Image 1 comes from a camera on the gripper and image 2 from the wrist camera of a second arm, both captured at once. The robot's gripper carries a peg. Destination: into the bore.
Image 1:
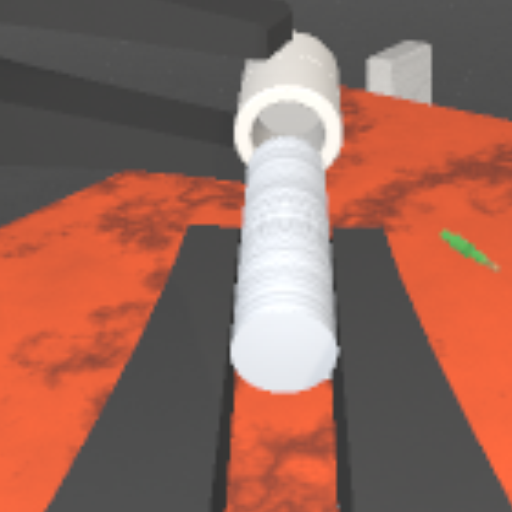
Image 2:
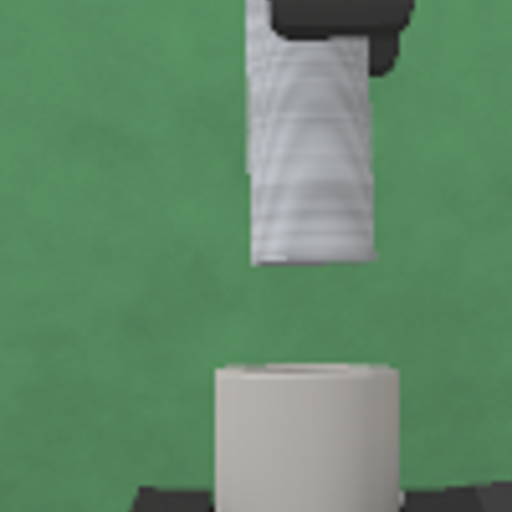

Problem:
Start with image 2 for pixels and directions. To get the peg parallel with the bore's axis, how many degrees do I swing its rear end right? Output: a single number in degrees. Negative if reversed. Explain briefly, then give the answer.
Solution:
Tip at (313,262)
20 mm back along its center line: (307,46)
If it were straight, that would be at (313,45)
The difference has a component of 6.5 px left
At about 10.88 px/mm, that's 6.5 / 10.88 = 0.6 mm
Its rear end leans asin(0.6 / 20) = 2° that way, so its tip points right
=> 2
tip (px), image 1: (286,171)
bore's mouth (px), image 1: (288,137)
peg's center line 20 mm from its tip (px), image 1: (285,246)
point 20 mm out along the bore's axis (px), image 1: (284,205)
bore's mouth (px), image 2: (307,368)
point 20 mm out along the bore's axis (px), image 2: (307,149)
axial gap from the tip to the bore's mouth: 9.7 mm
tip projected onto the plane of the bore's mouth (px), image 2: (313,368)
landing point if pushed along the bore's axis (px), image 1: (287,140)
